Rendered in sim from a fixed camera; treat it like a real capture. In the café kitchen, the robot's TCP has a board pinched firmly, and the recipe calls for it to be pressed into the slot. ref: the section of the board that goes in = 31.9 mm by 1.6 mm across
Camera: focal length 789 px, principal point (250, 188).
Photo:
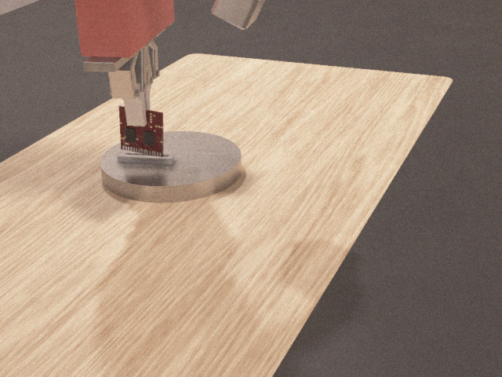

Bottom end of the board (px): (142, 152)
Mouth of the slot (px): (146, 154)
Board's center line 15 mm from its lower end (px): (141, 136)
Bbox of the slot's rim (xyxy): [125, 152, 168, 156]
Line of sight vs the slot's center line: 67.6°
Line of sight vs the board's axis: 51.0°
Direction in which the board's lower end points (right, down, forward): [-0.07, 0.75, 0.66]
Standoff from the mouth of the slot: 4 mm
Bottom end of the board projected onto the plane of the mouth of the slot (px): (142, 157)
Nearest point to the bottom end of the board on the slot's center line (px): (146, 150)

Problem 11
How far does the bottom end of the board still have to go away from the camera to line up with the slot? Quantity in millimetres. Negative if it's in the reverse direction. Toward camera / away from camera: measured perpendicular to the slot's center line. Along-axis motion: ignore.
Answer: +5

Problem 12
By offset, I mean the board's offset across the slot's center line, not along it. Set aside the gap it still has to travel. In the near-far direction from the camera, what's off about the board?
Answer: It's too near the camera.

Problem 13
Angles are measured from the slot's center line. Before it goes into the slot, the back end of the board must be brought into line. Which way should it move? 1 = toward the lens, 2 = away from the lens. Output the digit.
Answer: 2

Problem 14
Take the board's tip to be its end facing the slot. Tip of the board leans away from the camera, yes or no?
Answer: Yes

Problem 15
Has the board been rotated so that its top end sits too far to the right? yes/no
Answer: yes

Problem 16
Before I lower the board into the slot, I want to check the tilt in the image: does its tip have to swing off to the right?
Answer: Yes

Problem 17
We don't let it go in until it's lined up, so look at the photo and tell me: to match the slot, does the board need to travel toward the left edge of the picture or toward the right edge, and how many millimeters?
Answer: Toward the right edge, 3 mm

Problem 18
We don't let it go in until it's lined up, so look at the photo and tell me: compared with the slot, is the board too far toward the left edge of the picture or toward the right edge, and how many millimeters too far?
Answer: Toward the left edge, 3 mm
